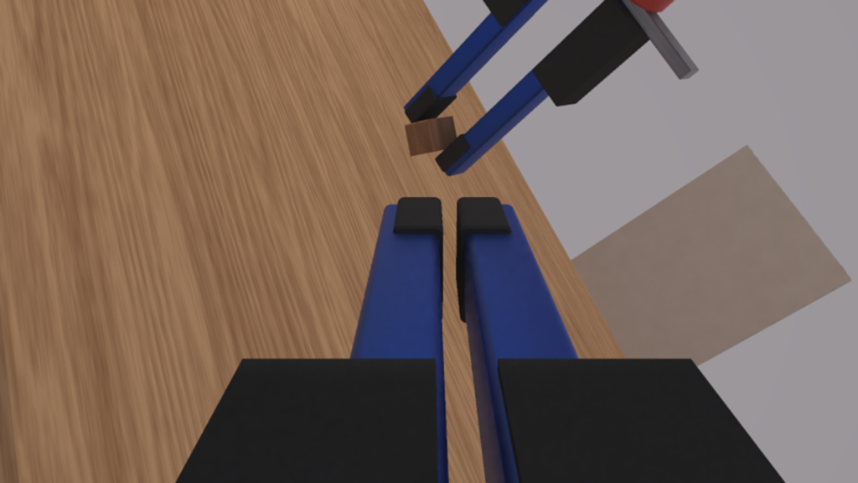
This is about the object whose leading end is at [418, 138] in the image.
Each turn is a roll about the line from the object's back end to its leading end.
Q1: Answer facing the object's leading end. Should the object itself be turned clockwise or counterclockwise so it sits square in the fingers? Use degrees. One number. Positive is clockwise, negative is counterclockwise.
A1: -27
